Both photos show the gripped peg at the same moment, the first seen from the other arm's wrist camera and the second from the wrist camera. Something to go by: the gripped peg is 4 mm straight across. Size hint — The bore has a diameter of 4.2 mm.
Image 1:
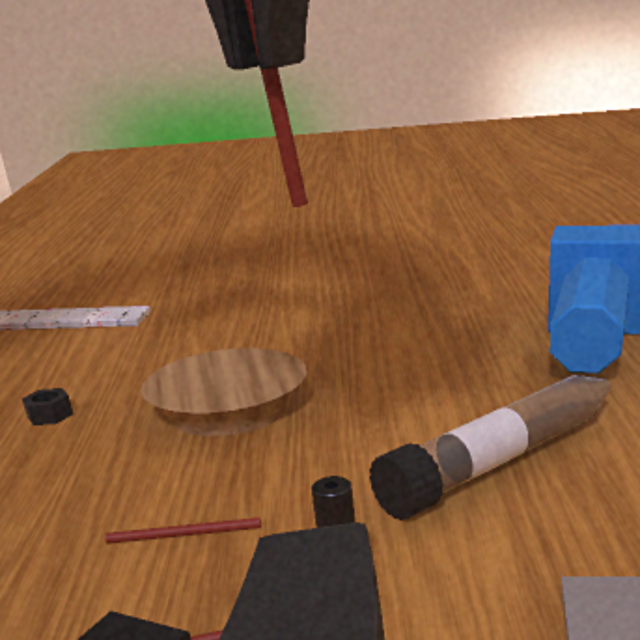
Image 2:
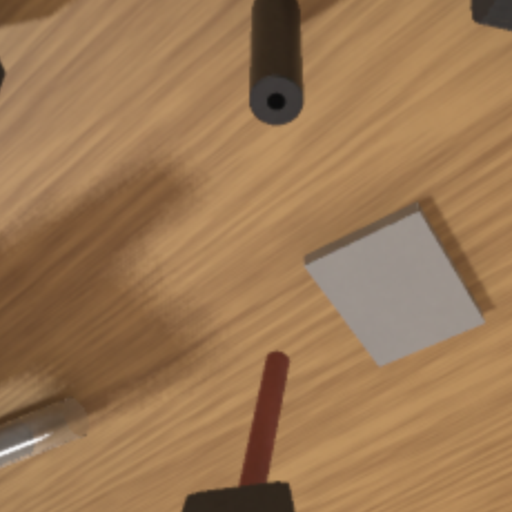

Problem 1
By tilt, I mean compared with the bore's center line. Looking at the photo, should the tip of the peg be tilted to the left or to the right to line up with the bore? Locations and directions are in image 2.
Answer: To the left.

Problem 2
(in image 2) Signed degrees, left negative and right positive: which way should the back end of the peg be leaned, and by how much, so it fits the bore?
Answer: +8°
